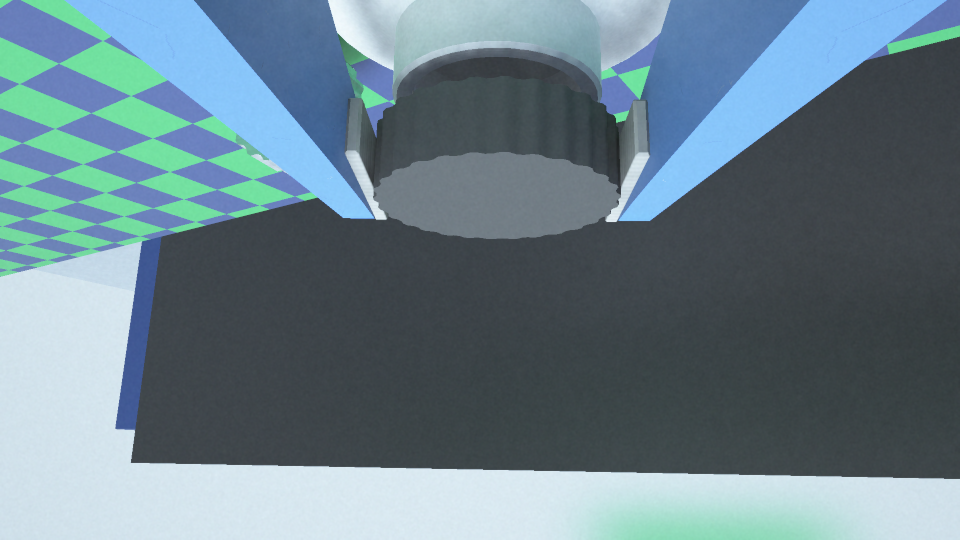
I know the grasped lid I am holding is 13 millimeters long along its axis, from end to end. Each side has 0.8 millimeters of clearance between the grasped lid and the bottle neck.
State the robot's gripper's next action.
It's lined up and straight, so slide it straight on.
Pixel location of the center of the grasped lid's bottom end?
[497, 137]
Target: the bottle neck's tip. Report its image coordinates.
[496, 102]
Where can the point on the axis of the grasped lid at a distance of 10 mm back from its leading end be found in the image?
[496, 186]
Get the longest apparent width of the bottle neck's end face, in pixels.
200
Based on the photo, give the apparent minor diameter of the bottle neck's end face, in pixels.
97
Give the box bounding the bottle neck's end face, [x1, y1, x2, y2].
[397, 47, 597, 145]
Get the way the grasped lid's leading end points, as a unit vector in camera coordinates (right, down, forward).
[0.02, -0.96, 0.26]
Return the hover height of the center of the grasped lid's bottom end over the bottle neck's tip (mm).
7.3
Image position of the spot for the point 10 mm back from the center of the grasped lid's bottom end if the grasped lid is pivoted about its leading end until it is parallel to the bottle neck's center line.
[496, 186]
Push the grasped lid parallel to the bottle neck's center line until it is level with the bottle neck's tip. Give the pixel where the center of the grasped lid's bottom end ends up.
[497, 102]
